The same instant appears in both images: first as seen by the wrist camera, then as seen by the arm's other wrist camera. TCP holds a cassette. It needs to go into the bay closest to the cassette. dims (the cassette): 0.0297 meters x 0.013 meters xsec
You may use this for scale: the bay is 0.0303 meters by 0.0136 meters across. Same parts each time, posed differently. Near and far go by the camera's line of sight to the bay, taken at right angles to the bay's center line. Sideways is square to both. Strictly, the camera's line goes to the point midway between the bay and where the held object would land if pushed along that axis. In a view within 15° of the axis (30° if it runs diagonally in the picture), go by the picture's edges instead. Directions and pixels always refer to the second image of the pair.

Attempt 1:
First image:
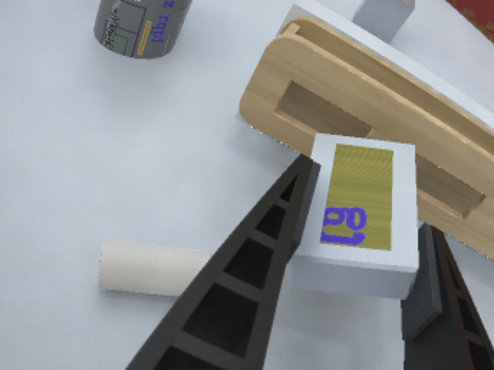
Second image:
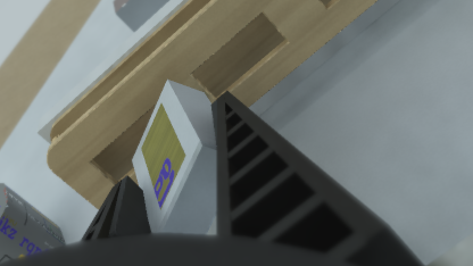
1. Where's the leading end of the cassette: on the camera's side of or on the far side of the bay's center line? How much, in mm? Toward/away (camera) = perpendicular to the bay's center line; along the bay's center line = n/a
10.5 mm to the camera's side
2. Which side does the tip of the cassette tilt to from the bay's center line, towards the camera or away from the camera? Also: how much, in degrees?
3 deg away
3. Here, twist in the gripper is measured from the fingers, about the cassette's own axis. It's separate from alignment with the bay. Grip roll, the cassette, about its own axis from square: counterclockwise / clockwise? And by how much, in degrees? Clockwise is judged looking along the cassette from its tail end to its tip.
24 deg counterclockwise
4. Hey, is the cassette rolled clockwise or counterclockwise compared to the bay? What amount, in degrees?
24 deg counterclockwise
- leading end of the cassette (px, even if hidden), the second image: (167, 125)
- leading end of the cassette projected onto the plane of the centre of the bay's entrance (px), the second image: (165, 115)

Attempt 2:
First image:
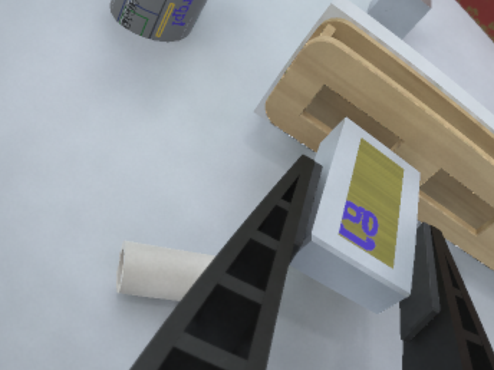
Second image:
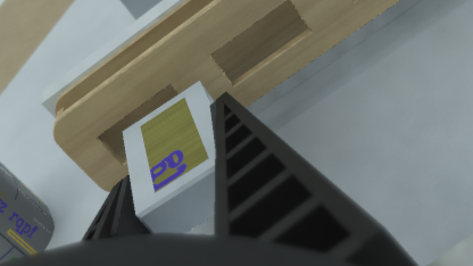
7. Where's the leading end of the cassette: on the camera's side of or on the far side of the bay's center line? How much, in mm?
3.4 mm to the camera's side
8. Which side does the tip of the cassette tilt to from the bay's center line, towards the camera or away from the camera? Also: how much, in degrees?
0 deg
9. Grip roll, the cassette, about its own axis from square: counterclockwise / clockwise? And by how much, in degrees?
9 deg clockwise
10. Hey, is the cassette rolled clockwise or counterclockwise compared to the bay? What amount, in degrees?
3 deg clockwise
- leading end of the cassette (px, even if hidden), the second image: (171, 119)
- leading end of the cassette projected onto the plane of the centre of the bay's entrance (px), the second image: (169, 111)

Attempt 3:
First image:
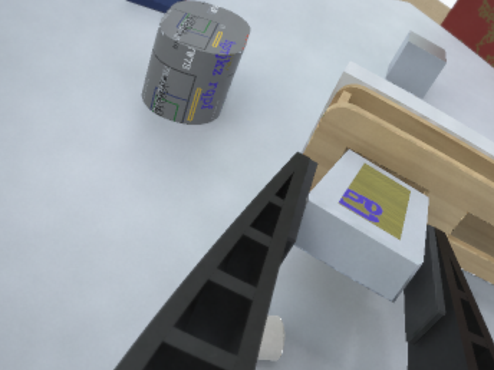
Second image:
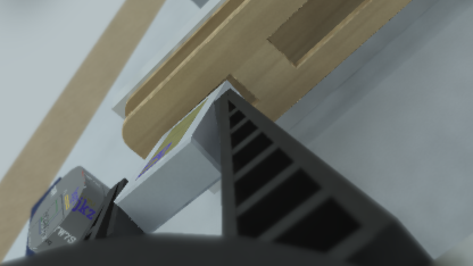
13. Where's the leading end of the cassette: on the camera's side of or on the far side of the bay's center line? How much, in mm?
1.6 mm to the camera's side
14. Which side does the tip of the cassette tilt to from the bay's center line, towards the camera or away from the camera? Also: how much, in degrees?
7 deg away
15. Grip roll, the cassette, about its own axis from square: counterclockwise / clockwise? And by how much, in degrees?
2 deg counterclockwise
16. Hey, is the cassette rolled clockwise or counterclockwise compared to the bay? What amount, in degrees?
0 deg
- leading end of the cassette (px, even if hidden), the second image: (208, 122)
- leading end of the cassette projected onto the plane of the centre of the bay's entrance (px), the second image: (207, 115)

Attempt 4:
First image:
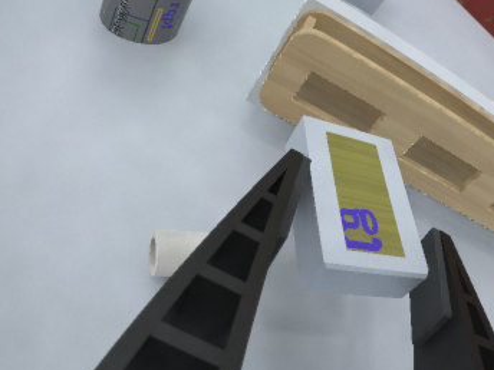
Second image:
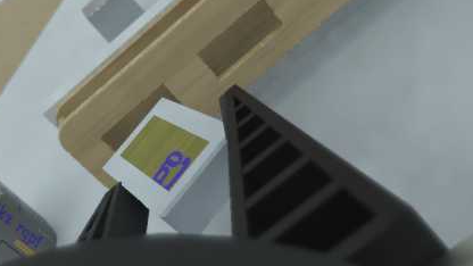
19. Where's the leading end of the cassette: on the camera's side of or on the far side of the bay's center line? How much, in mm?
4.8 mm to the camera's side
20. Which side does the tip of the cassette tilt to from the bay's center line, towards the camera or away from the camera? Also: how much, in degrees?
6 deg away
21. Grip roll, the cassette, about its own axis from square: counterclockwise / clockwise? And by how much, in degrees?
0 deg
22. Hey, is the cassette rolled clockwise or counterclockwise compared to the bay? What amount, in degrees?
3 deg counterclockwise
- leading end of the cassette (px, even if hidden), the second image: (145, 144)
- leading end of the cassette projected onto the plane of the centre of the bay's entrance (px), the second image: (133, 115)

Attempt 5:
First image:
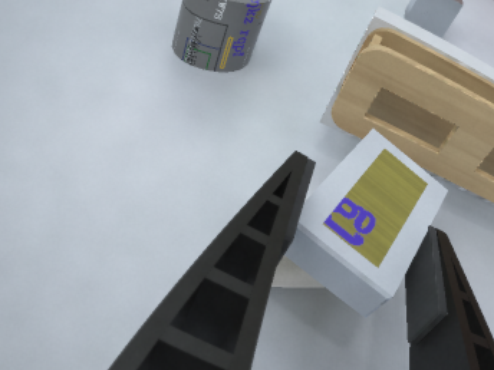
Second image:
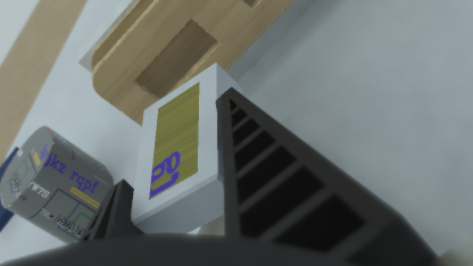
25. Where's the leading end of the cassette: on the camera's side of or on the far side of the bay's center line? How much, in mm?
1.9 mm to the far side
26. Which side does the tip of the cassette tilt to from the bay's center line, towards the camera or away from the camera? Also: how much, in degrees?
9 deg towards
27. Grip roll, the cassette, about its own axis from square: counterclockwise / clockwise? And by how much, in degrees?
0 deg
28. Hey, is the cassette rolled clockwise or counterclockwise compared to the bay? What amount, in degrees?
6 deg clockwise
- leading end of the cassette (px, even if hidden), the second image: (192, 98)
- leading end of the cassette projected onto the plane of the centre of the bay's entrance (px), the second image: (181, 66)

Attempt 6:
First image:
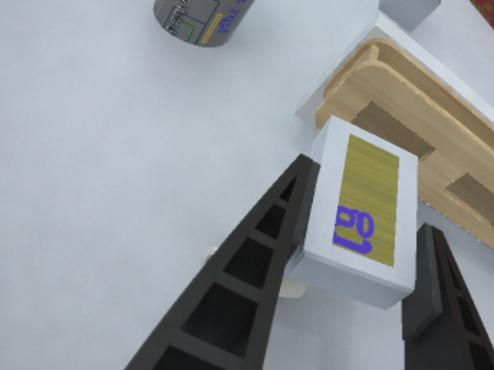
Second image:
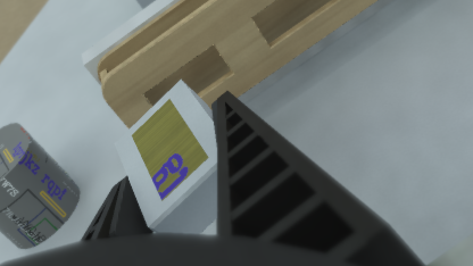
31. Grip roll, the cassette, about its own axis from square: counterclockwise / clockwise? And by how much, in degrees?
0 deg
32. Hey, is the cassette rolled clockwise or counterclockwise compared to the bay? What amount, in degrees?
8 deg counterclockwise
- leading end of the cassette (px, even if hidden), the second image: (160, 122)
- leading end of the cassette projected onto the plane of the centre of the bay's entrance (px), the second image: (149, 94)
